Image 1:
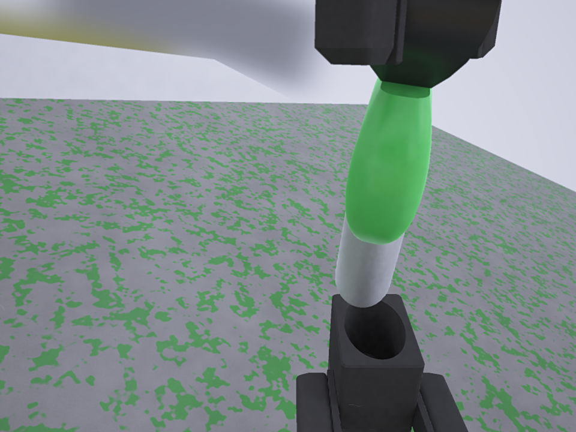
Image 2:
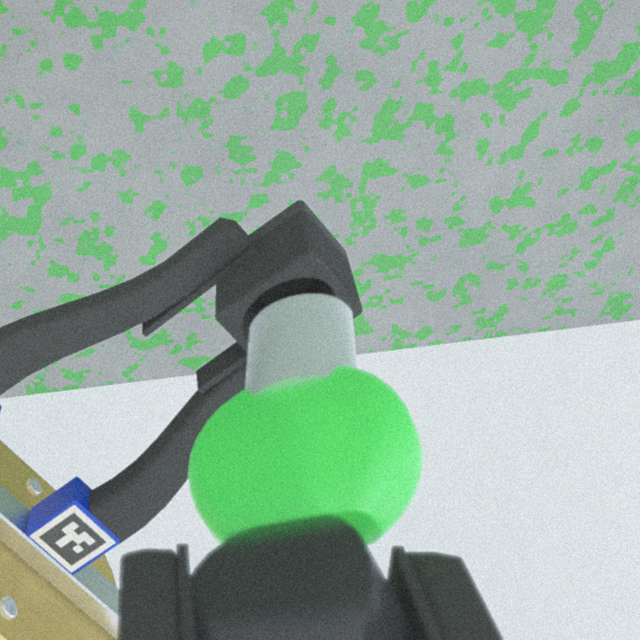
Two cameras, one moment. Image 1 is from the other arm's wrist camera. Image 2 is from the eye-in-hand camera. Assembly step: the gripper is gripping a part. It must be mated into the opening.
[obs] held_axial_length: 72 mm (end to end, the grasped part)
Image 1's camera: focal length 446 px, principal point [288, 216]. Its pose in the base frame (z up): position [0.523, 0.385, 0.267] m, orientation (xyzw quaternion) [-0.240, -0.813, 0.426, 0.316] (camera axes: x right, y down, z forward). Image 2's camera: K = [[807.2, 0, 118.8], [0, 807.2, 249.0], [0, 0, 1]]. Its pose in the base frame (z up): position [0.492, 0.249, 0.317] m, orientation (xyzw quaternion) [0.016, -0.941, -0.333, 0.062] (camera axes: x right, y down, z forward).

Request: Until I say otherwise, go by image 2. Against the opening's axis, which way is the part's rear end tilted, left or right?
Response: Left

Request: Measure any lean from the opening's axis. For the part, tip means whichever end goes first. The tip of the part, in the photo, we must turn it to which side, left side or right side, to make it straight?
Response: left

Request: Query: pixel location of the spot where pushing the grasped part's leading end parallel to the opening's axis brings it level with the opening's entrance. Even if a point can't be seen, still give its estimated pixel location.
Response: [295, 293]

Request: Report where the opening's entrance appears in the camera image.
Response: [287, 314]

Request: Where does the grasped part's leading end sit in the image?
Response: [299, 321]

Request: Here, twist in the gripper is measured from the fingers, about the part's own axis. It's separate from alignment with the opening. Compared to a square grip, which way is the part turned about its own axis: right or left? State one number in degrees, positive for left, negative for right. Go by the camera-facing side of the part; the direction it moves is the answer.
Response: +28

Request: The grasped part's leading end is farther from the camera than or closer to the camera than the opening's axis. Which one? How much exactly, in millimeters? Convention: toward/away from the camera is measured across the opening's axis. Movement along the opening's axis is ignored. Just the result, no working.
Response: 5 mm closer

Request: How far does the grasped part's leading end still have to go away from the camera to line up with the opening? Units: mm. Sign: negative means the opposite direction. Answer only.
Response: +5

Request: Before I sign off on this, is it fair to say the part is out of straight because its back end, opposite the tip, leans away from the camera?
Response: Yes

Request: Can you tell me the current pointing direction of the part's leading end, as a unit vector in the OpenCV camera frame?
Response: [0.18, -0.56, 0.81]

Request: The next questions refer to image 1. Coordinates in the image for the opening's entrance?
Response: [374, 325]

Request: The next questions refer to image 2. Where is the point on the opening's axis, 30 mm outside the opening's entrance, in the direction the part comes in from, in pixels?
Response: [299, 409]

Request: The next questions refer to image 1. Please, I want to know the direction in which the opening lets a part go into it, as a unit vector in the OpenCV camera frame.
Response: [0.00, 0.88, 0.48]

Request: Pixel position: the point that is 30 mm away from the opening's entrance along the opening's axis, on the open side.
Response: [388, 209]

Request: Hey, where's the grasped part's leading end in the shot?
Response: [362, 278]

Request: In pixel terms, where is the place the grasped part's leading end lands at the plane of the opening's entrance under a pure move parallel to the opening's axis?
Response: [358, 314]

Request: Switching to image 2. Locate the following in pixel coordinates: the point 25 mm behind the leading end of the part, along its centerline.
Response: [300, 422]

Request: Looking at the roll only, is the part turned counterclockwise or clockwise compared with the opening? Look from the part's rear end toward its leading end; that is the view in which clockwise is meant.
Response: Clockwise

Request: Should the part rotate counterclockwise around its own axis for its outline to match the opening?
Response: Yes

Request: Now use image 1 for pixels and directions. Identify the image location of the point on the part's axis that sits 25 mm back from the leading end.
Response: [383, 184]

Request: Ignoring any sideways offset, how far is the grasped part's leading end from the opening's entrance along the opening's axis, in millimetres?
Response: 10 mm

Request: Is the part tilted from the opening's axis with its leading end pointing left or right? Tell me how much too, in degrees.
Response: 5° left

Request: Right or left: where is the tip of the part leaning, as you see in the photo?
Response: left
